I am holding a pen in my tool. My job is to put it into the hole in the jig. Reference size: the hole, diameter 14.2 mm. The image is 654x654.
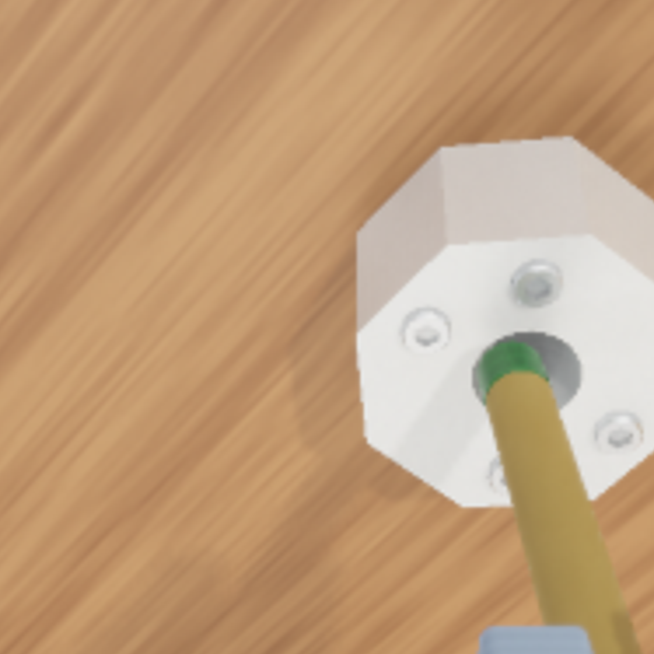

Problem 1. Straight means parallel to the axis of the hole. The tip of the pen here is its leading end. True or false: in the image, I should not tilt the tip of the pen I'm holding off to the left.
True
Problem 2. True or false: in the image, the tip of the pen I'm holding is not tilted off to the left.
False
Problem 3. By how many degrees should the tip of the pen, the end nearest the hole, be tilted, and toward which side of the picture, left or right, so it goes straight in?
5° to the right
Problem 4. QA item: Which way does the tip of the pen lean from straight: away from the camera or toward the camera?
The tip leans 8° away from the camera.
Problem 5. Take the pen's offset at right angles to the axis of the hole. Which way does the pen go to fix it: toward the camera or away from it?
Away from the camera, 6.2 mm.
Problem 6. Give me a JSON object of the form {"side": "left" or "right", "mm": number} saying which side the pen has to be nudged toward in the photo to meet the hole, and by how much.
{"side": "right", "mm": 2.0}
